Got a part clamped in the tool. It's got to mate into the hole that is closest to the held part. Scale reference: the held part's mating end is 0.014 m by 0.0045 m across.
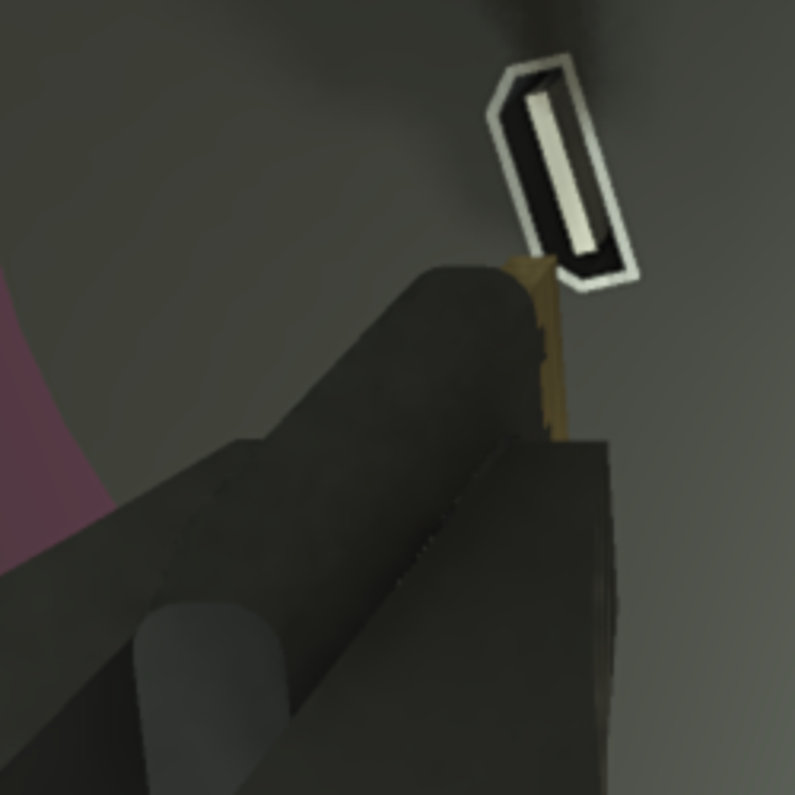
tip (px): (527, 364)
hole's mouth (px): (557, 177)
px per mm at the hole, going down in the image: 14.5
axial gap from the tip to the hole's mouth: 15 mm
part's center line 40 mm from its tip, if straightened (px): (256, 734)
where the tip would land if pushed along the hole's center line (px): (594, 272)

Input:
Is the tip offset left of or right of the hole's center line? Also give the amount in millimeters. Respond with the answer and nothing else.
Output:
right, 2 mm

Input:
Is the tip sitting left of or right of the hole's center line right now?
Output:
right

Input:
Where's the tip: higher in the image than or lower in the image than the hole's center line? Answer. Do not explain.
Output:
lower

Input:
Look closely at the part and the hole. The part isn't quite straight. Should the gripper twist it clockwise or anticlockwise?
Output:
anticlockwise

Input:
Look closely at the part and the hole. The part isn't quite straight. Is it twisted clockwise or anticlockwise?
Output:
clockwise
